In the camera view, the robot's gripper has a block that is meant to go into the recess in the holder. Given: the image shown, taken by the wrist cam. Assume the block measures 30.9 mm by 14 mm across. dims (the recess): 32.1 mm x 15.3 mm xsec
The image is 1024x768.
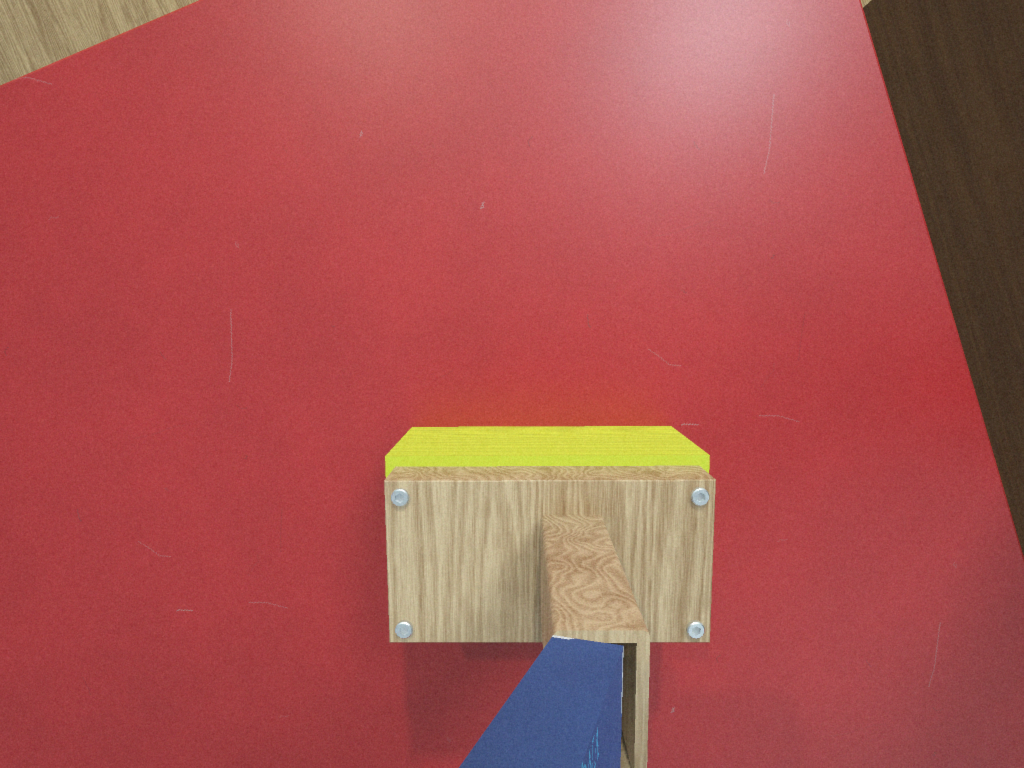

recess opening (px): (600,711)
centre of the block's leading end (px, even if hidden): (585,719)
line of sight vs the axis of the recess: 36.4°
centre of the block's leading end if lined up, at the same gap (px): (609,755)
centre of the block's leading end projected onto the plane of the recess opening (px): (579,678)

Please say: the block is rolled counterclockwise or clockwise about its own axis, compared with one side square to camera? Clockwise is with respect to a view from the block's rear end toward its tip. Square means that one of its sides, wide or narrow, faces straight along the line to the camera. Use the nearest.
counterclockwise

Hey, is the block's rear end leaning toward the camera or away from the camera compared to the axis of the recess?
toward

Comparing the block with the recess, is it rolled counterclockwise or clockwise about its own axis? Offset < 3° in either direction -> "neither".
neither

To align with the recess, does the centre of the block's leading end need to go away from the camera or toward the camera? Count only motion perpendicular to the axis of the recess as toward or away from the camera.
away

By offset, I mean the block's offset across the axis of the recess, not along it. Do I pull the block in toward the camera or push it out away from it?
Push it out away from the camera, 8.5 mm.

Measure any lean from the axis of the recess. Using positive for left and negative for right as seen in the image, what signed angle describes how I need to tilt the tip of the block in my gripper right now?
14.5°

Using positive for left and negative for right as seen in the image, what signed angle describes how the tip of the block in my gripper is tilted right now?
-14.5°

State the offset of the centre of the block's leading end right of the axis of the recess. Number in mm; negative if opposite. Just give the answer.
-3.3

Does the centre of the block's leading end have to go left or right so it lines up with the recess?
right
